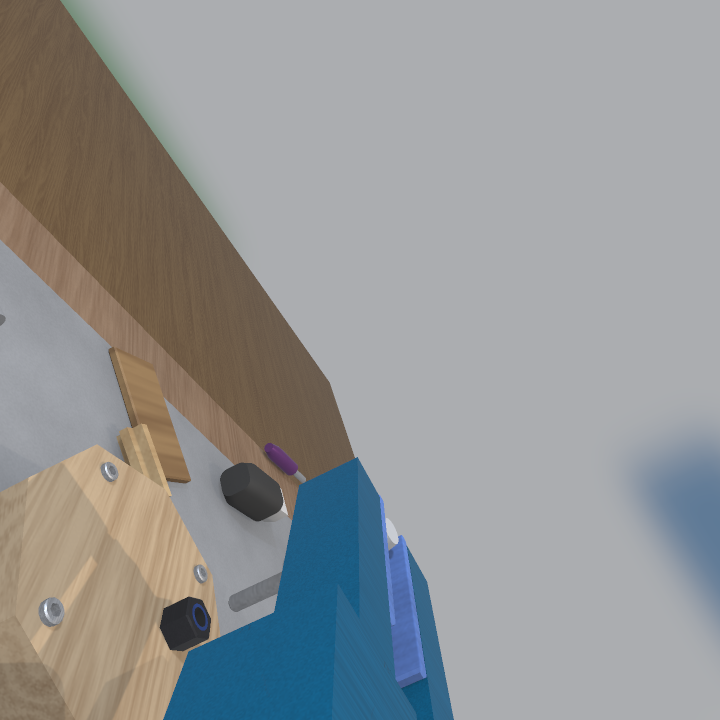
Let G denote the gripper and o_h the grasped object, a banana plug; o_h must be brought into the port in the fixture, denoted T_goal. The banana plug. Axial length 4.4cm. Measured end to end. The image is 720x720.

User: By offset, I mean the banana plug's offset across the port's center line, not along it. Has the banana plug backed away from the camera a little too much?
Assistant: No
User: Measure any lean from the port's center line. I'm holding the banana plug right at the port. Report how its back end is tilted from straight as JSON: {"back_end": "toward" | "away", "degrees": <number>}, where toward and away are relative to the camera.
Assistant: {"back_end": "toward", "degrees": 11}
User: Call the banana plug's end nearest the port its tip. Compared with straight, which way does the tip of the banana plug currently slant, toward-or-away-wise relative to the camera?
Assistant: Away from the camera
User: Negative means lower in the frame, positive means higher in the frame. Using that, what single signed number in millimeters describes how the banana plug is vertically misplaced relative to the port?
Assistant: -0.6 mm
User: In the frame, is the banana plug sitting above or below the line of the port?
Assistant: Below
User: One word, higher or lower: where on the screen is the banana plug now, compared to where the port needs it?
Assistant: lower
